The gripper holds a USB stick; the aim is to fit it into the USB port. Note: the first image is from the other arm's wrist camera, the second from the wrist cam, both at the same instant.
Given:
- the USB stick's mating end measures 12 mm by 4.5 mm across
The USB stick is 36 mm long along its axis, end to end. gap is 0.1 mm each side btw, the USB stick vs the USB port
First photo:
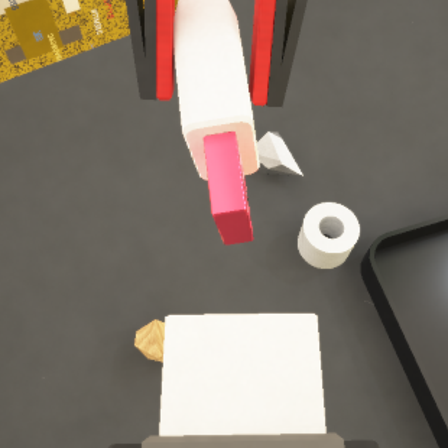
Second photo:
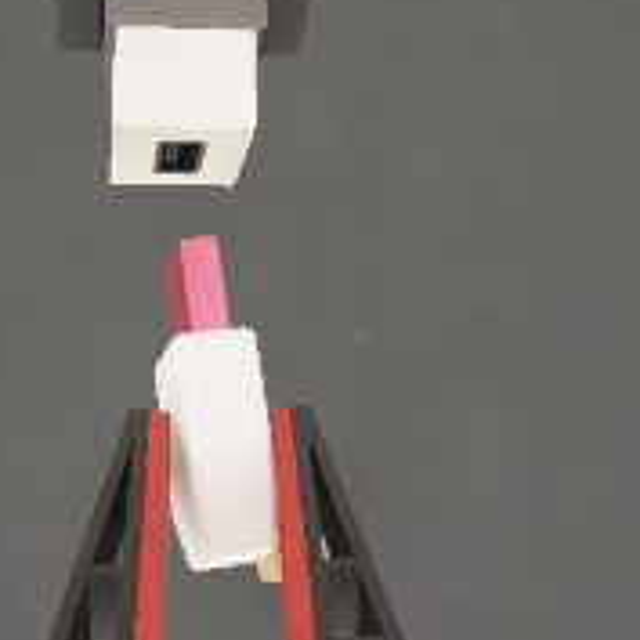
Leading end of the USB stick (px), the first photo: (234, 229)
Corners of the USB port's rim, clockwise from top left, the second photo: (163, 142), (201, 143), (193, 172), (158, 171)
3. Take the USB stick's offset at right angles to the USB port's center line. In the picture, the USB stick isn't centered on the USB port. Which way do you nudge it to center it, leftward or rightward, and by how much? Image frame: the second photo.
Leftward, 1 mm
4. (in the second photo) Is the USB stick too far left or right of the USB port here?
right
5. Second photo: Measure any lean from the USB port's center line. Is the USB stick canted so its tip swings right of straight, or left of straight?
Left
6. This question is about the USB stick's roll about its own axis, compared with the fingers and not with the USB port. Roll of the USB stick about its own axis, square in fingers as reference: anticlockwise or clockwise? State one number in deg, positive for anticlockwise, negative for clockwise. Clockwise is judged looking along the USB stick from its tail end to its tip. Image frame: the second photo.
-11
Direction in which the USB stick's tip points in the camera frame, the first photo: [0.13, 0.93, -0.34]
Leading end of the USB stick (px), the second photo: (189, 253)
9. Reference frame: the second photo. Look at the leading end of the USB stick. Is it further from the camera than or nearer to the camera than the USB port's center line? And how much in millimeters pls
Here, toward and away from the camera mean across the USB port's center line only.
5 mm nearer
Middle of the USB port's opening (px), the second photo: (179, 157)
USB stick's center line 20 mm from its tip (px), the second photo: (211, 414)
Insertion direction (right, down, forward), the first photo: [0.01, 0.91, -0.42]
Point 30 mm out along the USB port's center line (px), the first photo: (239, 154)
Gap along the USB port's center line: 14 mm
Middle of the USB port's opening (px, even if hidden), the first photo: (241, 339)
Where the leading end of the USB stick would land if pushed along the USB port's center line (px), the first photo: (235, 329)
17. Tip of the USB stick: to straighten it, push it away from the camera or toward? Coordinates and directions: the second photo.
Toward
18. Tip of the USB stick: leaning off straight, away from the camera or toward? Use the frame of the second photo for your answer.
Away
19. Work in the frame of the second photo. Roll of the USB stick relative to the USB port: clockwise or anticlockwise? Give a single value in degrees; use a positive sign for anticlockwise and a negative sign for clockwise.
-6
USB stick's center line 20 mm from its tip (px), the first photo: (218, 107)
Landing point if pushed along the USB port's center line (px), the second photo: (188, 145)
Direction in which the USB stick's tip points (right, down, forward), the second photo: [-0.15, -0.91, 0.40]
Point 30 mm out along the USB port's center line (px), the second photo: (180, 390)
